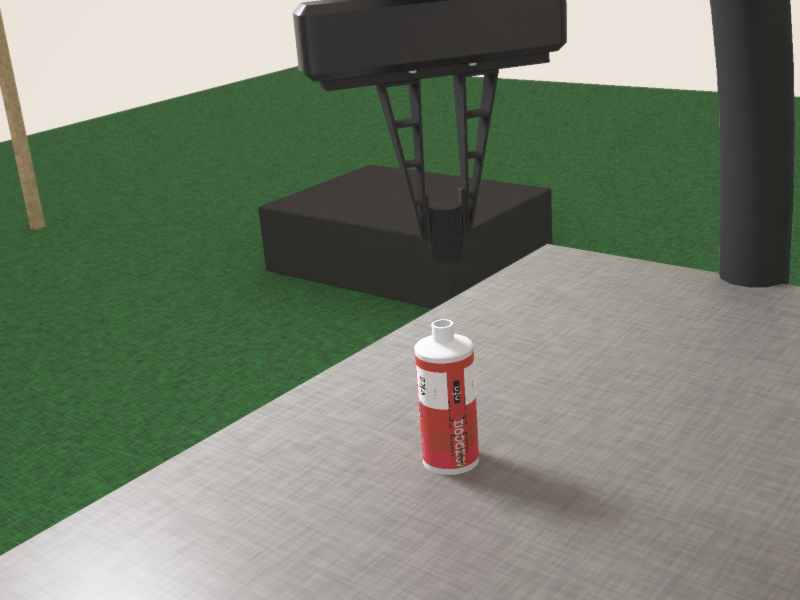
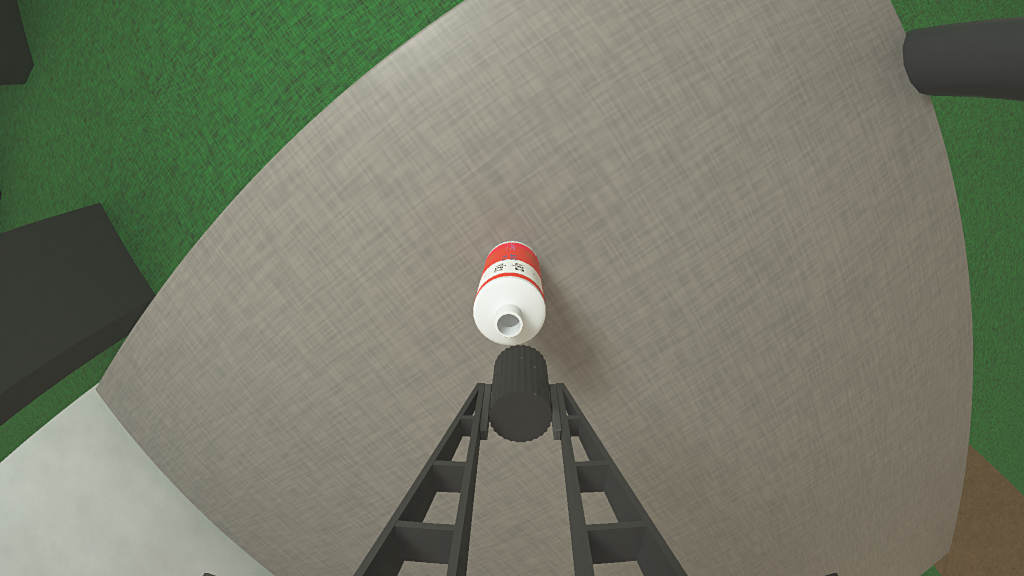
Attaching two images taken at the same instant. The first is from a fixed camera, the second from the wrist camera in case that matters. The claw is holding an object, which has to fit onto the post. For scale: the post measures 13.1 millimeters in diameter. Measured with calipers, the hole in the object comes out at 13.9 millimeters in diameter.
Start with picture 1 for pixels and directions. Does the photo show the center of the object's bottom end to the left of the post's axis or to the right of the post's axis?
right
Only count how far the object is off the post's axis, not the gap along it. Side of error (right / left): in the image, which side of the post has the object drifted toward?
Right
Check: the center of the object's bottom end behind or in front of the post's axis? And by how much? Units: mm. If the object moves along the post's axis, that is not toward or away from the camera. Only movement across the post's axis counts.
behind, 2 mm
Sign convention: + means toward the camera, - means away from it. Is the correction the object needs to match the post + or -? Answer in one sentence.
The correction is +.
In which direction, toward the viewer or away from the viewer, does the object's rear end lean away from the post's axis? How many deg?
0.0°
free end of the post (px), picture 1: (442, 323)
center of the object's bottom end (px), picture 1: (447, 257)
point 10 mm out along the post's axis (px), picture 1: (441, 308)
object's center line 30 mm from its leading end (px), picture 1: (444, 208)
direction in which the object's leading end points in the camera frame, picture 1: [0.07, 0.93, 0.37]
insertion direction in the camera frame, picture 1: [0.07, 0.93, 0.37]
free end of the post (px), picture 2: (508, 324)
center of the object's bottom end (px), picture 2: (520, 368)
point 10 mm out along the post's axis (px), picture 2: (508, 334)
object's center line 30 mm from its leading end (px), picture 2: (520, 414)
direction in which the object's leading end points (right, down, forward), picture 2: [0.00, -0.32, 0.95]
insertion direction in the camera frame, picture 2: [0.00, -0.32, 0.95]
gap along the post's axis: 41 mm
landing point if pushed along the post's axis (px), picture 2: (520, 324)
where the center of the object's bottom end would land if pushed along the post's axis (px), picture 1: (450, 321)
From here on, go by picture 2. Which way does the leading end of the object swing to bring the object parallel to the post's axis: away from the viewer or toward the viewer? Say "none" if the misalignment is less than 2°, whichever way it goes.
none
